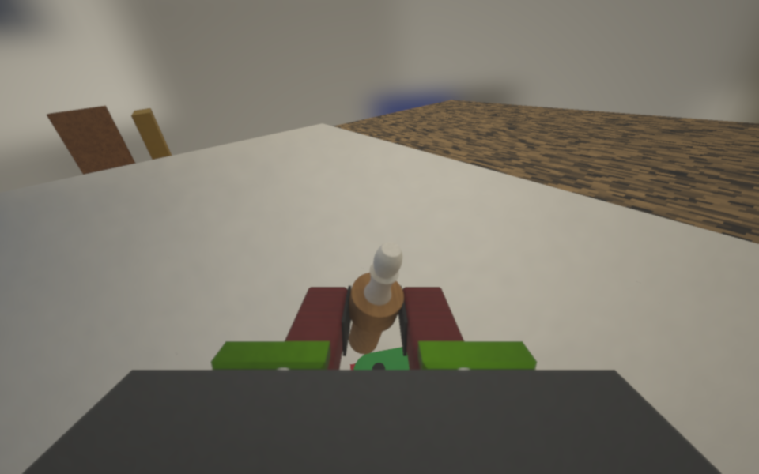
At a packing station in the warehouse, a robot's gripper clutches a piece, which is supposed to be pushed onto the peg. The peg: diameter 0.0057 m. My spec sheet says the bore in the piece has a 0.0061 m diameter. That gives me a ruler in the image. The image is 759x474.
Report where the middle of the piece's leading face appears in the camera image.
(363, 340)
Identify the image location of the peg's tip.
(378, 369)
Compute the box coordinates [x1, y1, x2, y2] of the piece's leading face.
[348, 326, 377, 354]
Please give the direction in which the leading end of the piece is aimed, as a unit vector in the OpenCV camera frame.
[-0.17, 0.69, 0.71]
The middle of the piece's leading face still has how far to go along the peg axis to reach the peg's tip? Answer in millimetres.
19.9 mm
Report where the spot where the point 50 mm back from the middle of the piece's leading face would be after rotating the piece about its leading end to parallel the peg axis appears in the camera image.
(345, 250)
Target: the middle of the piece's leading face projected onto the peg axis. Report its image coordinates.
(375, 346)
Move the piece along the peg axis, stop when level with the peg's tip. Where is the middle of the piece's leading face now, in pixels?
(367, 362)
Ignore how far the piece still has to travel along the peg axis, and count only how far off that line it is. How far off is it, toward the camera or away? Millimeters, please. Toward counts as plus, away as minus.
-3.6 mm
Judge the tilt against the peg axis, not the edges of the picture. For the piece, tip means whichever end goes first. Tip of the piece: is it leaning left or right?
Left.
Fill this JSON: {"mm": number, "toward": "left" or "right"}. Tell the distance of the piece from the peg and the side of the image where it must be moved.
{"mm": 4.1, "toward": "right"}
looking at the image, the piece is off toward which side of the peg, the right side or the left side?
the left side
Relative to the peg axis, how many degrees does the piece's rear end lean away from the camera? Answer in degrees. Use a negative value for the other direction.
-4
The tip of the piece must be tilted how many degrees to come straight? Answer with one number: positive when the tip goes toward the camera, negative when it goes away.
+4°
